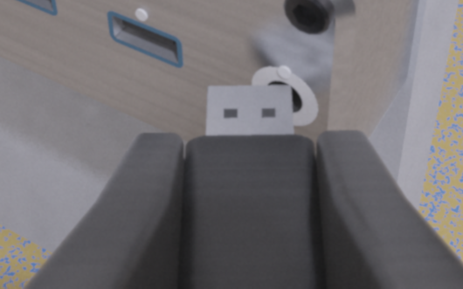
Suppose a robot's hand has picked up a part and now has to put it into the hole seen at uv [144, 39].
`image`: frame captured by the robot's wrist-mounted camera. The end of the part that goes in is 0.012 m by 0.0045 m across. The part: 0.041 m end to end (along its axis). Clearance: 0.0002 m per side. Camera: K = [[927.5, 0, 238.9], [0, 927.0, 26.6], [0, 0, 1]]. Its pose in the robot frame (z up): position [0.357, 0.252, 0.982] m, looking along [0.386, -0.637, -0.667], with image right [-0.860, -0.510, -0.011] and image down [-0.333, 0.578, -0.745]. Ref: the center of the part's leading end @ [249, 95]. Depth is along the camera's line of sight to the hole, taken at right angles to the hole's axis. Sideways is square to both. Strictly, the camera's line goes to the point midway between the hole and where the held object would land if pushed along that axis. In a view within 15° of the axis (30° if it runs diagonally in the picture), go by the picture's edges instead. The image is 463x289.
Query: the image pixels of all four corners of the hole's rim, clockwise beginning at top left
[111, 14], [176, 41], [178, 64], [114, 37]

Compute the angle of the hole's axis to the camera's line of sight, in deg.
55

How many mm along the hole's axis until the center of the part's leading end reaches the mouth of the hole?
3.1 mm

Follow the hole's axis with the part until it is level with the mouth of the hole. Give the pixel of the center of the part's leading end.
[260, 82]

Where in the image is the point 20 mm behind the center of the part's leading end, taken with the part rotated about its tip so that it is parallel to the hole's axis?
[172, 190]

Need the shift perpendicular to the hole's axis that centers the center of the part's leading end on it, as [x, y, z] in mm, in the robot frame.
[20.7, 0.0, -0.9]

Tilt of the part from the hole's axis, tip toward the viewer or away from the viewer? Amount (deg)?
18° away

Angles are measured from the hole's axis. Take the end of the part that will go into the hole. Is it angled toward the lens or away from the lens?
Away from the lens

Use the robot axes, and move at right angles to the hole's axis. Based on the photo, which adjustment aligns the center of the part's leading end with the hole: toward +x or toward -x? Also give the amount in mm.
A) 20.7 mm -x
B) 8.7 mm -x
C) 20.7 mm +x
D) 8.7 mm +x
C

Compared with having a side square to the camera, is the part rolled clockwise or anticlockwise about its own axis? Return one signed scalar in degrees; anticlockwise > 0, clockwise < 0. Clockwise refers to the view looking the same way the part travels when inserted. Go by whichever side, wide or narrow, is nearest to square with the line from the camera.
0

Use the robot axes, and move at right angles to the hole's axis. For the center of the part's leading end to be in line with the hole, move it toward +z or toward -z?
-z

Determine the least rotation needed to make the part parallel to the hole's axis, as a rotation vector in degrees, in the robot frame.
[-1, 0, -31]

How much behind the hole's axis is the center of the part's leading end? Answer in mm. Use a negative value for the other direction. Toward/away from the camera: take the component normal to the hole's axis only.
-11.3

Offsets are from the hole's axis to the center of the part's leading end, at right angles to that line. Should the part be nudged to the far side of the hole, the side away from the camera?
Yes

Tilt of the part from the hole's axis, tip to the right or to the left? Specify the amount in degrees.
26° left

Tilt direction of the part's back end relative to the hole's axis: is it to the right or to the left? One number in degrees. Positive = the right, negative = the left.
26

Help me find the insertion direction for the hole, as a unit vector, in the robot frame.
[0.00, -1.00, 0.00]
